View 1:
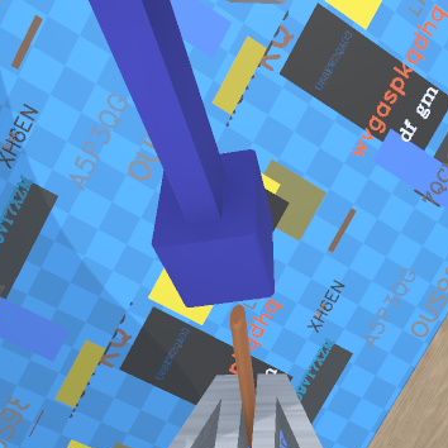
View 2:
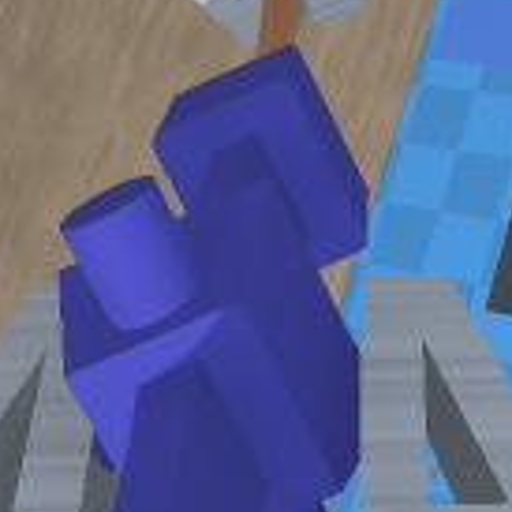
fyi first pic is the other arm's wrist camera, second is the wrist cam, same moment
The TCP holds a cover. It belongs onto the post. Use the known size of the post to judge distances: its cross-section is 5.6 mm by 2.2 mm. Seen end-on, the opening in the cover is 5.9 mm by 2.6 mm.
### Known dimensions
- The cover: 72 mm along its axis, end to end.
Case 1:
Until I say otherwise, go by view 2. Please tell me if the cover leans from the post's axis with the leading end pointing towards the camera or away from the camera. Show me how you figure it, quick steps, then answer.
If it were straight, the cover would be seen about 35° from end-on
It's seen about 18° from end-on
Its rear end leans 35 - 18 = 17° towards the camera, so its leading end points away from the camera
So: Away

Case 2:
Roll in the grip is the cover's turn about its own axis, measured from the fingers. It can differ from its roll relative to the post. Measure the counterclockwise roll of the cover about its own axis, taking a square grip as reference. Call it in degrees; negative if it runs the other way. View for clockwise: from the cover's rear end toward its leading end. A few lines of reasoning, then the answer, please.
Across its leading end, its midline runs from [209, 175] to [334, 119]
Square in the fingers, that would run from [201, 149] to [341, 145]
So it's rolled about 23° counterclockwise
So: 23

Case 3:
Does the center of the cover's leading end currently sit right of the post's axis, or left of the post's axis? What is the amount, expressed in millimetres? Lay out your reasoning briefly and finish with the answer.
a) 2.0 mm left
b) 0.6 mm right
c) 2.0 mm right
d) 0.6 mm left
Leading end at [271, 147], post at [271, 82]
Gap along the axis ≈ 8.6 mm
Pushed straight on, it lands at [277, 92]
Its miss has a component of 6.8 px right
Scale that way ≈ 11.27 px/mm
Offset = 6.8 / 11.27 = 0.6 mm
So: b

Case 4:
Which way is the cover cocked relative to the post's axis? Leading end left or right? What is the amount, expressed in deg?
2° right

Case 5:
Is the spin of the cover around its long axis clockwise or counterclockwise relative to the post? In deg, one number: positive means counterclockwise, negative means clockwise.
2

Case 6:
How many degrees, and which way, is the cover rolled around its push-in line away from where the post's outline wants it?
2° counterclockwise.
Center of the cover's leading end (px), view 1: [231, 259]
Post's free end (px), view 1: [237, 313]
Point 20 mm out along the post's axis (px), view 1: [219, 184]
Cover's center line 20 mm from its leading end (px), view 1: [183, 132]
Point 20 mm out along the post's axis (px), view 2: [255, 219]
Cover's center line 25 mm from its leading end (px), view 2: [245, 260]
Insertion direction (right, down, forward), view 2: [0.00, -0.52, 0.86]
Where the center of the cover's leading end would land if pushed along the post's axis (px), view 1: [237, 308]

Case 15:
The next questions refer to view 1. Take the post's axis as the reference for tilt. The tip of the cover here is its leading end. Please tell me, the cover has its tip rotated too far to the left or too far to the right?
Too far to the right.

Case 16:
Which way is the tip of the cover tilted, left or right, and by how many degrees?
Right, 9 degrees
